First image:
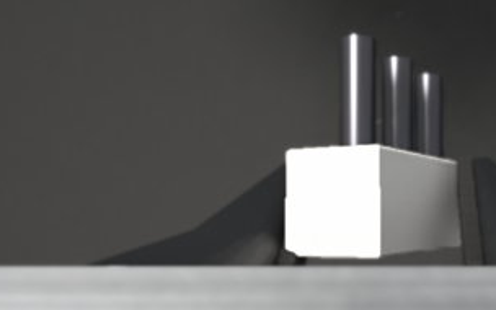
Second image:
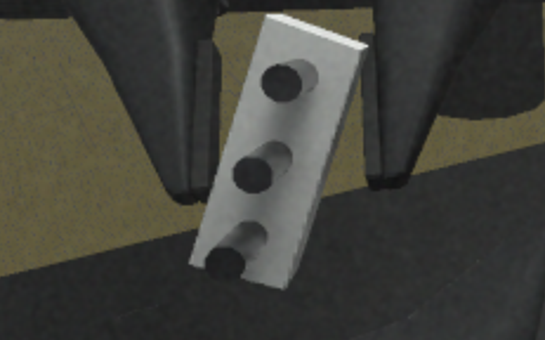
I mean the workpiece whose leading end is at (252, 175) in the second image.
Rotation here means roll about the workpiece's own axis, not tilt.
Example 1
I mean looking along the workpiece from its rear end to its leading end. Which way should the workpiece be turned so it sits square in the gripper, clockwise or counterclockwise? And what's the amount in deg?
23° clockwise
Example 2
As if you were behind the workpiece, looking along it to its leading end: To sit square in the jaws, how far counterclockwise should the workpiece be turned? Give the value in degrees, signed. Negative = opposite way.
-23
